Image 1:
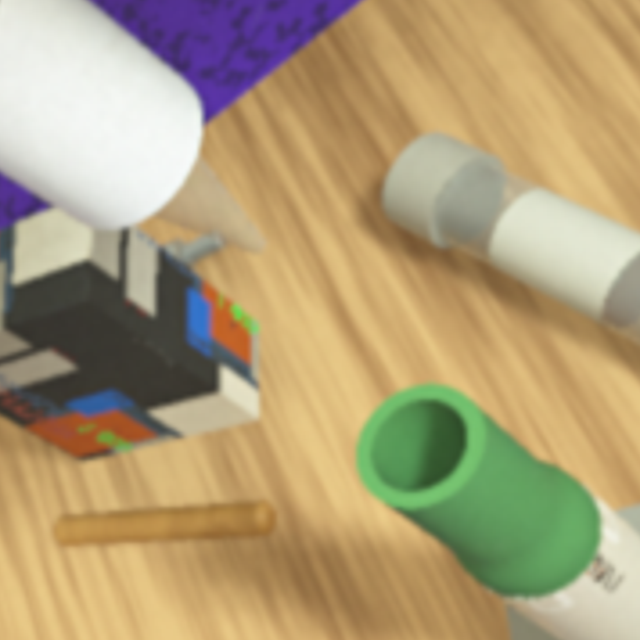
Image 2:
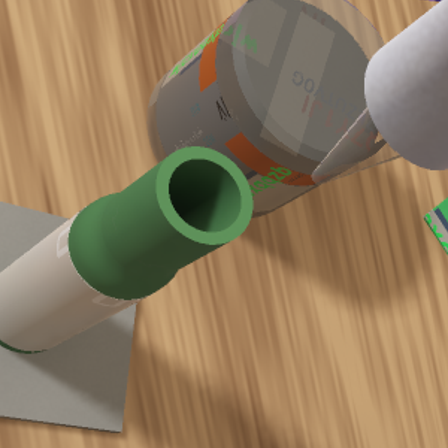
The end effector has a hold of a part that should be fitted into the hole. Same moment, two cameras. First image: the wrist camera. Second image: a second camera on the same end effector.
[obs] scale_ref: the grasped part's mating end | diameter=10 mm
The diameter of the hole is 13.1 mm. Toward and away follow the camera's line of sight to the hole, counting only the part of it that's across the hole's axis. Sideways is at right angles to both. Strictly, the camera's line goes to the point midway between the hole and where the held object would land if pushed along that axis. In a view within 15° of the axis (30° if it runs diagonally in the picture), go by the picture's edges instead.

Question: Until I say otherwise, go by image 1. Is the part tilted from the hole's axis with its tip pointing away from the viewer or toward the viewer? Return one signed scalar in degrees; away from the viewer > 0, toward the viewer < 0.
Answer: 3.2
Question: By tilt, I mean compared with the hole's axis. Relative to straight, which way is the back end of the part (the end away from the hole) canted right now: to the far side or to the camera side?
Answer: Camera side
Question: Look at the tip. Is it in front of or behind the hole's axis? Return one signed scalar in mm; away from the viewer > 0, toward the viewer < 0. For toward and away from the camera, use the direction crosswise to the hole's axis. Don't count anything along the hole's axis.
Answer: 7
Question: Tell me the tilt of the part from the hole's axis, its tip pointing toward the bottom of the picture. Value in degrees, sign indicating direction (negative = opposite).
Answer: -2.9
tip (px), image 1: (257, 245)
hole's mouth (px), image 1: (418, 445)
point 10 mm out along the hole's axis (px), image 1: (384, 418)
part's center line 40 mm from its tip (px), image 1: (42, 87)
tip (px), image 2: (317, 178)
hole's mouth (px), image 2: (205, 195)
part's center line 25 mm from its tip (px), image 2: (417, 109)
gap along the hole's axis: 41 mm
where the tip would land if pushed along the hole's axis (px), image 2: (197, 247)
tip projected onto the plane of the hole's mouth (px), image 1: (413, 379)
